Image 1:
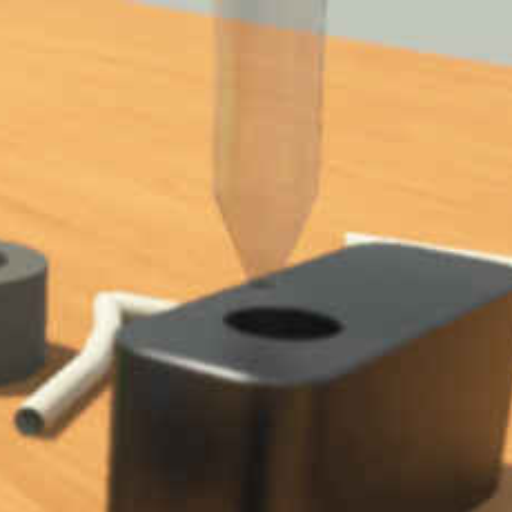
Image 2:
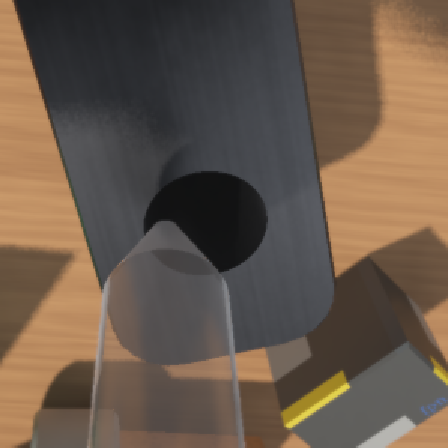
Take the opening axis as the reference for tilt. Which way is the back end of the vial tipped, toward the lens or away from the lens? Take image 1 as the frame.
Away from the lens
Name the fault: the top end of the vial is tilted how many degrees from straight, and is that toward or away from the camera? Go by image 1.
2 degrees away from the camera
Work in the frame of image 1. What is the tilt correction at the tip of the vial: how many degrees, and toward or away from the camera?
2° away from the camera
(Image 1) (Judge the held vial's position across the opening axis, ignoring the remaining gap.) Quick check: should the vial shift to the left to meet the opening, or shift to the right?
It should shift to the right.
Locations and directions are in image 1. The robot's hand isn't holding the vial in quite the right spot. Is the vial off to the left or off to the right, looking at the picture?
It's off to the left.
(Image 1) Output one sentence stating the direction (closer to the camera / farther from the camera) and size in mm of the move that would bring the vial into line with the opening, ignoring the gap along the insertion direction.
Move it 5.0 mm closer to the camera.
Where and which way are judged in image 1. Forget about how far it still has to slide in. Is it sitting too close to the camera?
No
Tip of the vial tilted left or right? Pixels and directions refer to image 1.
Right
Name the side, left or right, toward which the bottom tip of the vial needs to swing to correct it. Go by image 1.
left
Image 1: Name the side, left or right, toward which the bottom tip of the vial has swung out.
right
